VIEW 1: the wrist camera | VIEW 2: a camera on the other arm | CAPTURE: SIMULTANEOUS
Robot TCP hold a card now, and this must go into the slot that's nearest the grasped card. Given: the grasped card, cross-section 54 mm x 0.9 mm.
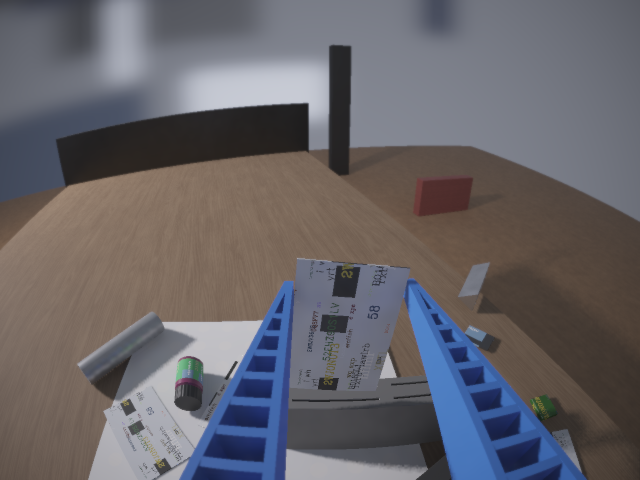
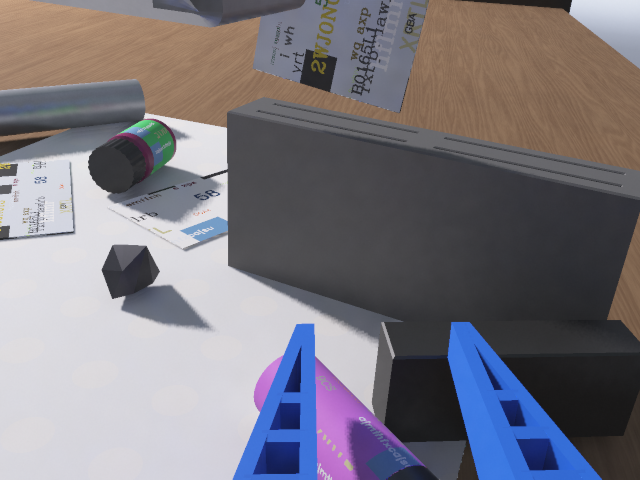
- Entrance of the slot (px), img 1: (336, 400)
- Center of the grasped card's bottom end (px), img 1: (331, 389)
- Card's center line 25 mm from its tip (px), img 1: (337, 360)
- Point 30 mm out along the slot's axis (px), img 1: (338, 371)
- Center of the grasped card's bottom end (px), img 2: (323, 90)
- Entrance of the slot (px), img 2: (328, 125)
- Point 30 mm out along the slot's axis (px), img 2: (334, 32)
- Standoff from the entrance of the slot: 11.1 mm
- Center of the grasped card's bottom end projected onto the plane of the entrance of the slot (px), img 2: (321, 123)
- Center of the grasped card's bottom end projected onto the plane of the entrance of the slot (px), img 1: (331, 399)
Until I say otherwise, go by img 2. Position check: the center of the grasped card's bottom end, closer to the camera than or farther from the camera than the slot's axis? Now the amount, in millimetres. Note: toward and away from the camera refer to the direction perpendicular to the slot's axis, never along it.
1.8 mm farther
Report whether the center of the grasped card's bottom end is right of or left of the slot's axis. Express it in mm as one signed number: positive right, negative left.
-2.4
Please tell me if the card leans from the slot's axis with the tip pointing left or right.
Left
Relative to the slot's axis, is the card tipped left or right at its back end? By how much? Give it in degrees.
8.4° right
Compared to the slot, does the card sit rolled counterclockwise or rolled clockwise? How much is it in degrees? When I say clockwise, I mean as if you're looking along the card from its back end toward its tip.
1.0° counterclockwise
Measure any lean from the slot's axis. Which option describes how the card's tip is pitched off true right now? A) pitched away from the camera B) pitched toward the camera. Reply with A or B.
B
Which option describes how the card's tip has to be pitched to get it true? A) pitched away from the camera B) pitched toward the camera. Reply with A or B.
A
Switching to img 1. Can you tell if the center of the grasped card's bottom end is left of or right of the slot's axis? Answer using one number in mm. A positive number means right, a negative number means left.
-3.0
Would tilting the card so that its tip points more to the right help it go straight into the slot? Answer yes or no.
yes
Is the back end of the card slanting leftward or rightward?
It slants rightward.
